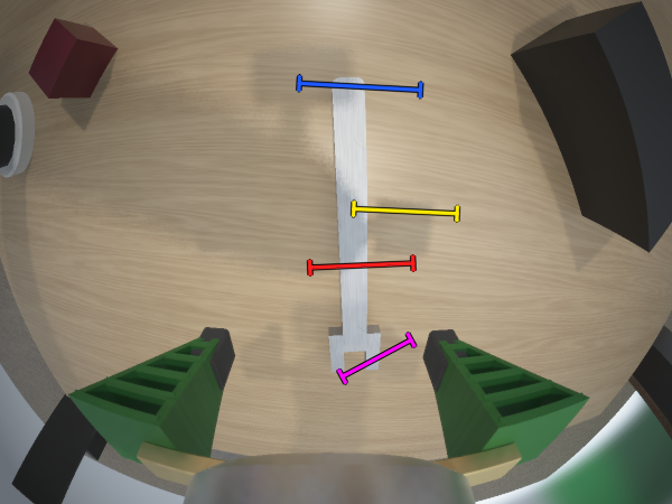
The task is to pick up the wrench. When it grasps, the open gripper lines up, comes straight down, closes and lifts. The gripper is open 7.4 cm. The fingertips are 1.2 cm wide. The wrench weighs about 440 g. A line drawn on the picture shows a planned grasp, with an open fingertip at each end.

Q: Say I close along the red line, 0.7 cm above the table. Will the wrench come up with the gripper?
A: Yes
